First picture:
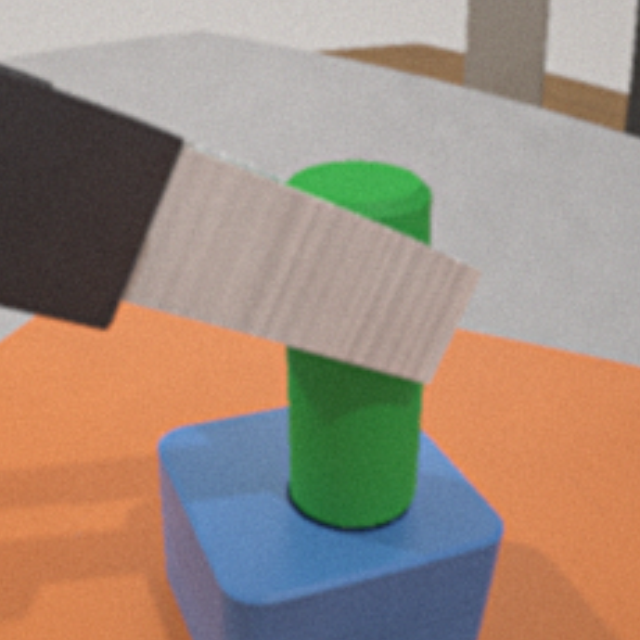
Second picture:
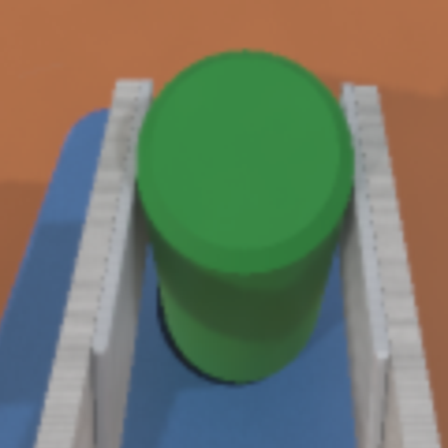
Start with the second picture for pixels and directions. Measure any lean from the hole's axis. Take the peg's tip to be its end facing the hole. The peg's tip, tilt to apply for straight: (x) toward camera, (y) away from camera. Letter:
x
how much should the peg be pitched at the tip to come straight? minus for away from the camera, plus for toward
+3°
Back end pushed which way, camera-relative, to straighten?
Away from the camera.
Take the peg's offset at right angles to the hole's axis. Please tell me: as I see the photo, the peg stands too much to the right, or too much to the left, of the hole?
Too much to the right
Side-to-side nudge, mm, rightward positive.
-1 mm
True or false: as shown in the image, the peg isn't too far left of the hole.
True
